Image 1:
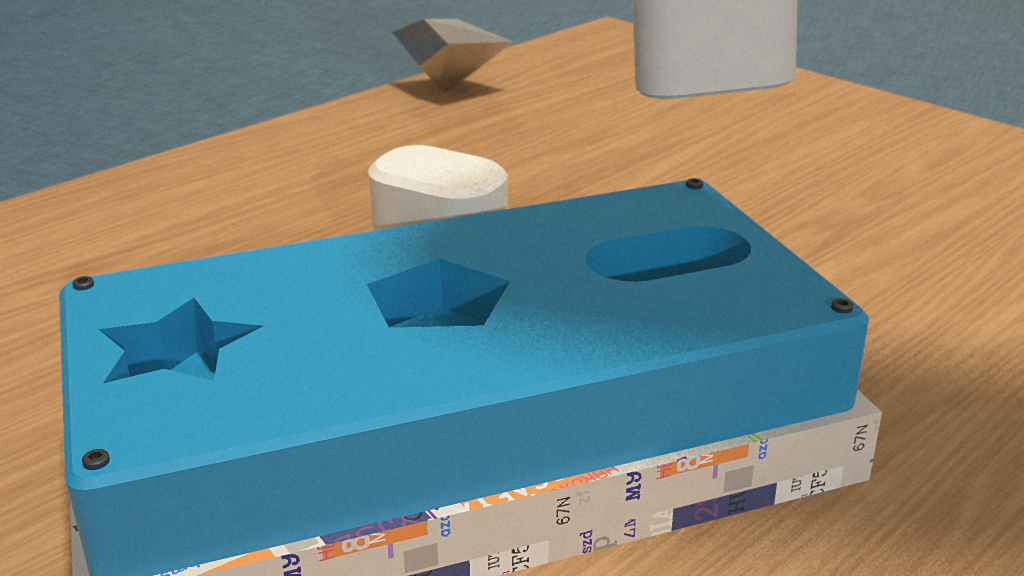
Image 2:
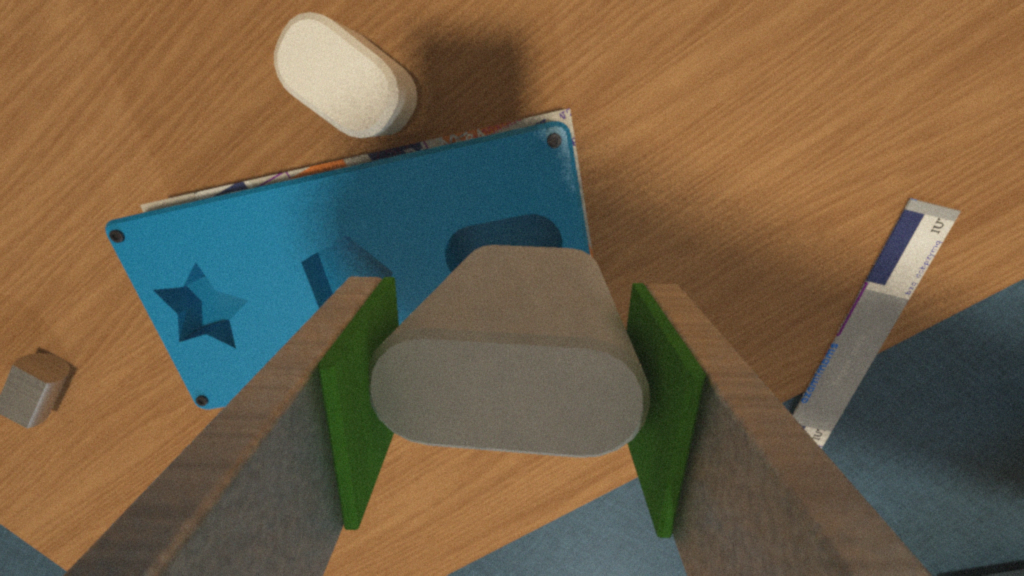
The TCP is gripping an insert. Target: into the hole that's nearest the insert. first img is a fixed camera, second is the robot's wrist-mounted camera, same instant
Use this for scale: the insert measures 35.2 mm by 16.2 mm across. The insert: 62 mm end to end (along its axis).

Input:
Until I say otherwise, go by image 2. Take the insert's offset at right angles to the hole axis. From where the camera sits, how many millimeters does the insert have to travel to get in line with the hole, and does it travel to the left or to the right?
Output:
9.1 mm, to the left
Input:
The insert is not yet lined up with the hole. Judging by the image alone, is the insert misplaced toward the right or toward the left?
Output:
Toward the right
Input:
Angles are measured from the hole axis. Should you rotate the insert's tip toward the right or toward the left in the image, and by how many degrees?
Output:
Toward the left, 3°
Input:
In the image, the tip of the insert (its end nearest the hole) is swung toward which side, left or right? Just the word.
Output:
right
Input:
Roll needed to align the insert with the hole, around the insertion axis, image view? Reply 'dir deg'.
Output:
ccw 13
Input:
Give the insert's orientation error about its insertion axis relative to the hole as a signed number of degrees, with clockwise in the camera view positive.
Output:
13°
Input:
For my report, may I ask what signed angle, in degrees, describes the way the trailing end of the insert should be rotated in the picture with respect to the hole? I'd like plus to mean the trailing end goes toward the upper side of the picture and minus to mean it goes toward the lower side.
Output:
-5°
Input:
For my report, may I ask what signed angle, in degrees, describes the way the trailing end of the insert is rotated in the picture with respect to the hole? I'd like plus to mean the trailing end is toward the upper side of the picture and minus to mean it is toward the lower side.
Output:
+5°
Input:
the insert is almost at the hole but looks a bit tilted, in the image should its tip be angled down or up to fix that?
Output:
its tip should be angled up.
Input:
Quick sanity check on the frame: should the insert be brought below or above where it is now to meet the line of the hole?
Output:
Below
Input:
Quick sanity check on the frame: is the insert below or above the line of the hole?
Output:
Above
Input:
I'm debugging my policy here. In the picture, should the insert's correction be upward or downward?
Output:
Downward
